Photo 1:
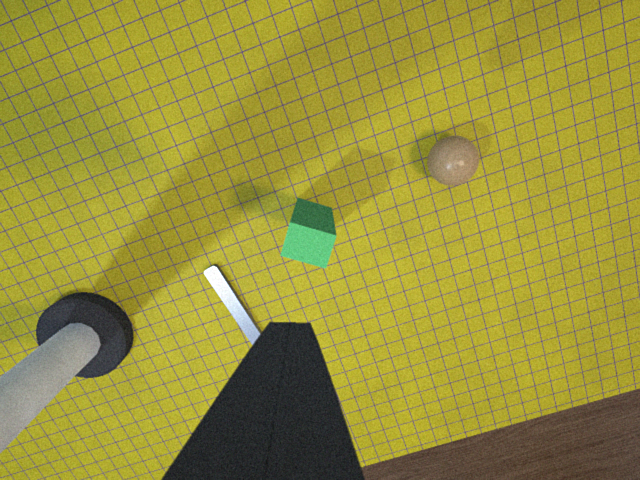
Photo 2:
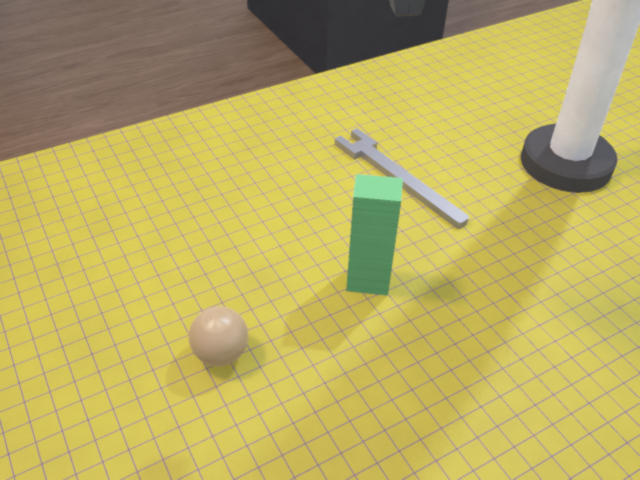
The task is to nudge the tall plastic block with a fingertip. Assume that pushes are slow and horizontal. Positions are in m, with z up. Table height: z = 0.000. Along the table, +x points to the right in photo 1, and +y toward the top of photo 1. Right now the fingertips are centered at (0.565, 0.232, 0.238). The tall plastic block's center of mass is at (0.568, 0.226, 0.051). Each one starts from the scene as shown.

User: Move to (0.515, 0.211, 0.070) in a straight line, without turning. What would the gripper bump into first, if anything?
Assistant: Nothing

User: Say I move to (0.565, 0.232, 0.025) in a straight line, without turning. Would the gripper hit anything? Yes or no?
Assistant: Yes

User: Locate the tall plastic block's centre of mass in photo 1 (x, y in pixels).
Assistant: (309, 228)
